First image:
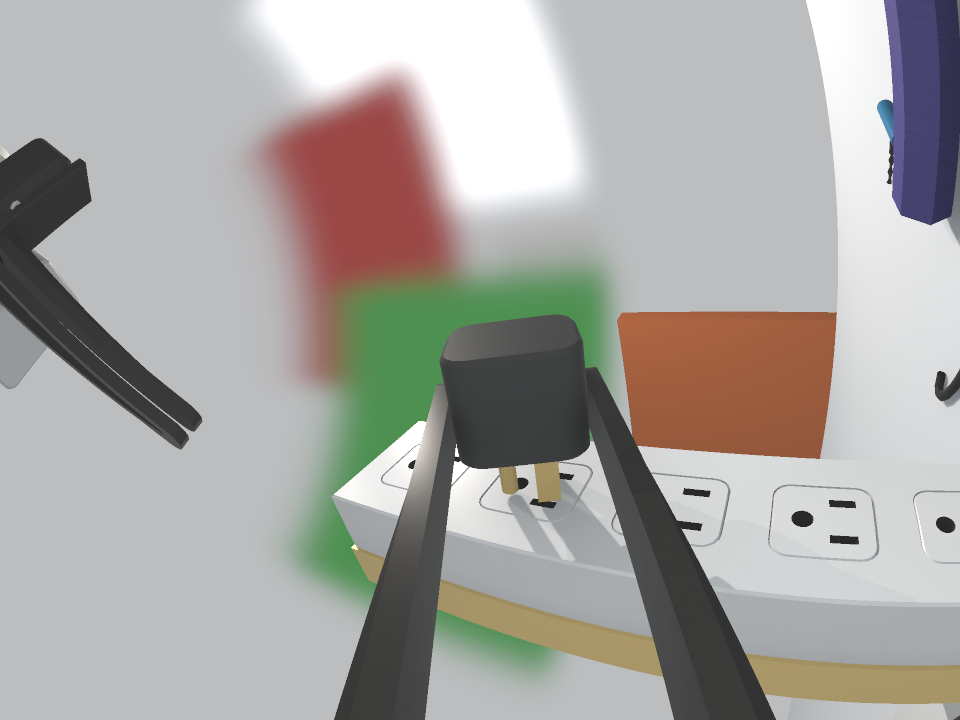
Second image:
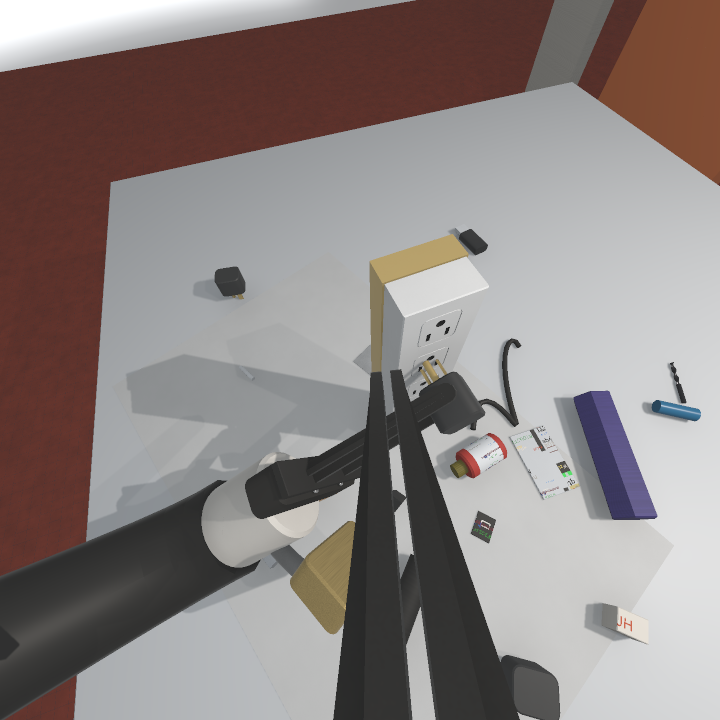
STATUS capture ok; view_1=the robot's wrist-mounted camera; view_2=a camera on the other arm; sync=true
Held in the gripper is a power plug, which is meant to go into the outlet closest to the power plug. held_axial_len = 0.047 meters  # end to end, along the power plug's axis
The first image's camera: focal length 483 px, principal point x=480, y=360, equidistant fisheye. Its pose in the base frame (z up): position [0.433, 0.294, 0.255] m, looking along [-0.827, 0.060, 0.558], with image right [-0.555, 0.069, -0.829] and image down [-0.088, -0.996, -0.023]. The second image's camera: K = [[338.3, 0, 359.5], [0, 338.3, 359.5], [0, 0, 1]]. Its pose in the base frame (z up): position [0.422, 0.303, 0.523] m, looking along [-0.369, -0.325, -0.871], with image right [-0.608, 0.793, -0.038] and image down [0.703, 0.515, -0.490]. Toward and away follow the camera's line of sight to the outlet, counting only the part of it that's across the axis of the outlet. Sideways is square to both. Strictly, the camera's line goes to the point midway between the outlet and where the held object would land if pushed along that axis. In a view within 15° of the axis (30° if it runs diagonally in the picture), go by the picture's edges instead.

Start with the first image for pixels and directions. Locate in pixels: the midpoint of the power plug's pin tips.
x=530, y=488
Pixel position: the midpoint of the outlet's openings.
x=536, y=486
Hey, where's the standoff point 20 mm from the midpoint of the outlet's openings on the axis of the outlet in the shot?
x=524, y=429
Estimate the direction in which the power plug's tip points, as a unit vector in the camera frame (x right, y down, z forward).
[0.15, 0.92, 0.36]
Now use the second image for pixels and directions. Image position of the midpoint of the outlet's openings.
x=429, y=362
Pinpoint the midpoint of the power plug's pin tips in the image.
x=427, y=363
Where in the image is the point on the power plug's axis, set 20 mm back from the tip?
x=442, y=388
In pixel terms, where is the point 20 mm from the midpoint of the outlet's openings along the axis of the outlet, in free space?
x=443, y=386
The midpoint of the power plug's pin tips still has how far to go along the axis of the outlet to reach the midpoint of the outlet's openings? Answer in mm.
1 mm
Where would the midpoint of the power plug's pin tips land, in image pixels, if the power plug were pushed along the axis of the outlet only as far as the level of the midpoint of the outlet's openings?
x=427, y=362
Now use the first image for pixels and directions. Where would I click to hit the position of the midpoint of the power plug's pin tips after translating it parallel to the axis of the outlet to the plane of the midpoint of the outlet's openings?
x=531, y=490
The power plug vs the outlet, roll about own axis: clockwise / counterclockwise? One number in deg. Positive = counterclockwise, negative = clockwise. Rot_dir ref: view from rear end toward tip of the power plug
+28
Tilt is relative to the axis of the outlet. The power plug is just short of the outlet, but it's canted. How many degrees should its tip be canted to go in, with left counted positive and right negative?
-4°
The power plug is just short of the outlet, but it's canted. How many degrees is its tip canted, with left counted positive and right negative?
+4°
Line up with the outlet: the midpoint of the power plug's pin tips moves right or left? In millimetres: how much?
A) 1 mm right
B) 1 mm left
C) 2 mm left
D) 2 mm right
D
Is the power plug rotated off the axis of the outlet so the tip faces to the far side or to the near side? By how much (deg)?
0°
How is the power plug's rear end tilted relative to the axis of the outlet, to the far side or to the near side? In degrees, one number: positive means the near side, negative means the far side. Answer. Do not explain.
0
